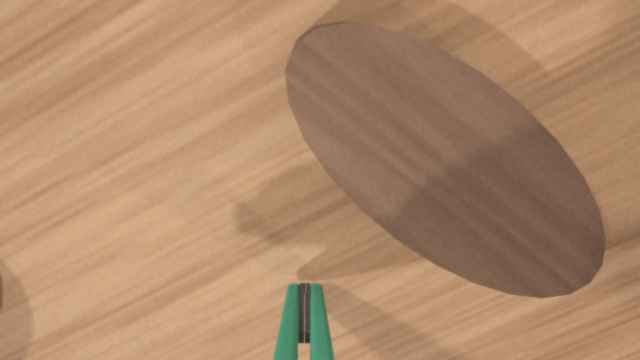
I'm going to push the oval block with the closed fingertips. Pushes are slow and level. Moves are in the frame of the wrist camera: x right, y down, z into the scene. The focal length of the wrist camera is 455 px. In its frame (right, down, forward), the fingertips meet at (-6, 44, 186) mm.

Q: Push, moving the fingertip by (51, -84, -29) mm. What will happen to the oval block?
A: It slides, and turns clockwise by about 45° (seen from above).

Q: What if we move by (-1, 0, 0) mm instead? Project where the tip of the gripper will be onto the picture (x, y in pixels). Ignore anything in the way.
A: (301, 288)

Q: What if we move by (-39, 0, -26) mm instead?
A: (191, 305)

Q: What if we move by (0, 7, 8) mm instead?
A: (305, 300)
